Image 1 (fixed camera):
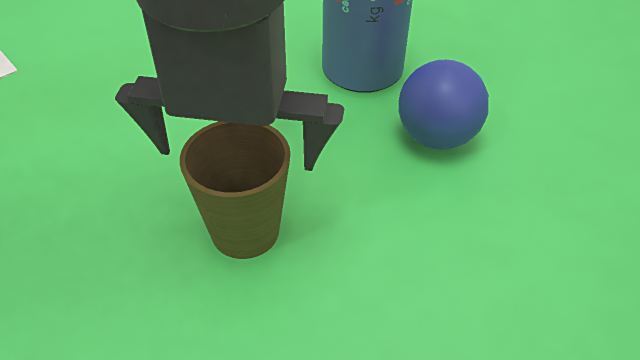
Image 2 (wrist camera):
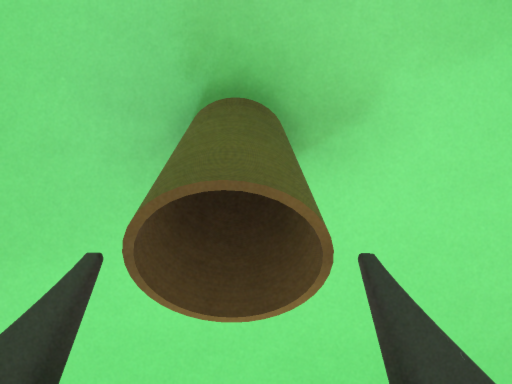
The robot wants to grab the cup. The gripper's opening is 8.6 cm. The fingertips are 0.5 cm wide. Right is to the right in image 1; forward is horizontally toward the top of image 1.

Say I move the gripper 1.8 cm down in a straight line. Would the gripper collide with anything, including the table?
No
